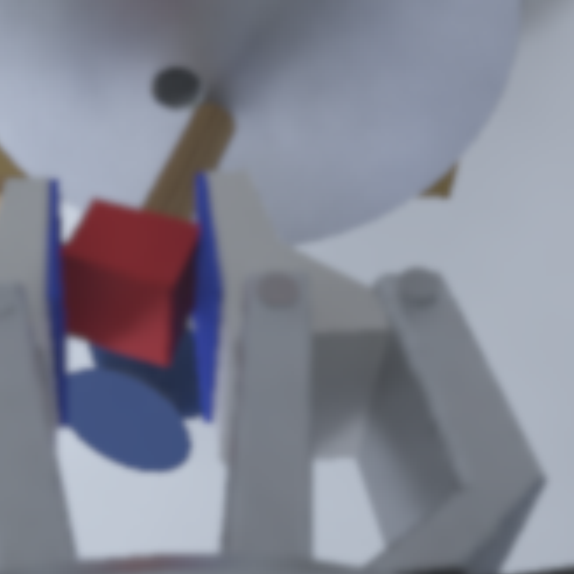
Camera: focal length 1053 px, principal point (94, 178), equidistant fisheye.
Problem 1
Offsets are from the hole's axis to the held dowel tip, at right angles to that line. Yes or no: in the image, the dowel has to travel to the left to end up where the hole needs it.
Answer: Yes
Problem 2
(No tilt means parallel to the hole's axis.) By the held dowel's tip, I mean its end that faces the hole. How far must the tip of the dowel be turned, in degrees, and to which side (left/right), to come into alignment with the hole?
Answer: 16 degrees, left
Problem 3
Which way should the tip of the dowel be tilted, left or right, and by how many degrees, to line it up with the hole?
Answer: Left, 16 degrees
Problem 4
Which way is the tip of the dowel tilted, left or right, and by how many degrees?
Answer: Right, 16 degrees
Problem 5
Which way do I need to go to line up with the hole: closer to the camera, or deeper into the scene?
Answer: Closer to the camera.
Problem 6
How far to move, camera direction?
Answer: 4.6 mm toward the camera.
